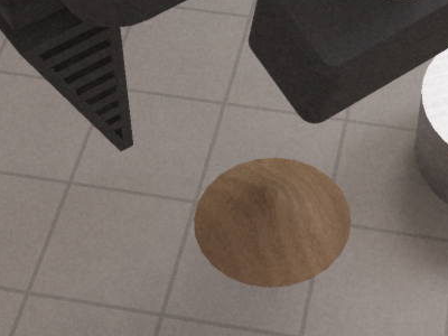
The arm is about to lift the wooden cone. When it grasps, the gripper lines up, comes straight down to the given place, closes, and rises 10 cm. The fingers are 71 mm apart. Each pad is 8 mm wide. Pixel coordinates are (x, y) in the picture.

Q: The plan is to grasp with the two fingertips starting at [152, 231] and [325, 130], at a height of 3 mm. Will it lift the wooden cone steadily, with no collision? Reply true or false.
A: false
